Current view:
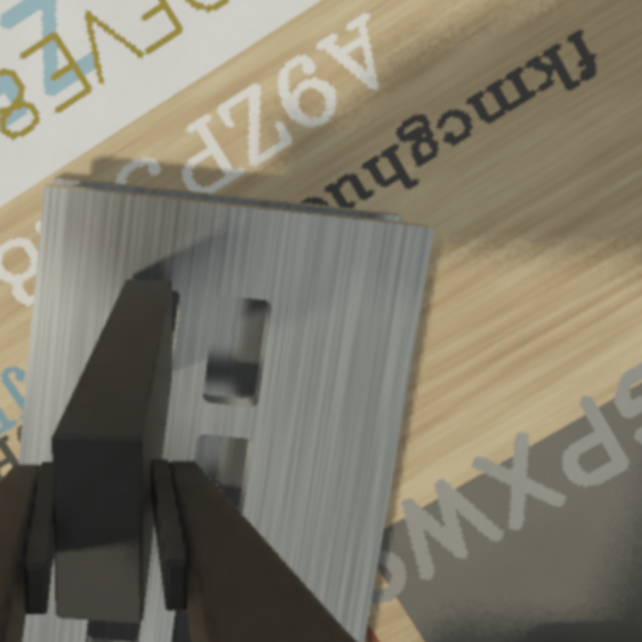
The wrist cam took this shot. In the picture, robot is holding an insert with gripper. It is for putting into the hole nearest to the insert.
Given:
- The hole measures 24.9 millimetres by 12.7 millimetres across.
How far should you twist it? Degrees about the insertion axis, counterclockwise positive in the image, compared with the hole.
-7
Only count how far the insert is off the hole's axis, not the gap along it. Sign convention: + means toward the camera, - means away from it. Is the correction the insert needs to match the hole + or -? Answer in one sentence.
The correction is -.
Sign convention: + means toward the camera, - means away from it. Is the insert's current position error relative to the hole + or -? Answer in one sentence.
The error is +.
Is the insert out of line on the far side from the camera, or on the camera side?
On the camera side, 3.8 mm.
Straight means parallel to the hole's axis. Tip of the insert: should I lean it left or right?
Left.
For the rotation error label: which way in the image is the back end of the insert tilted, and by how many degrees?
Left, 5°
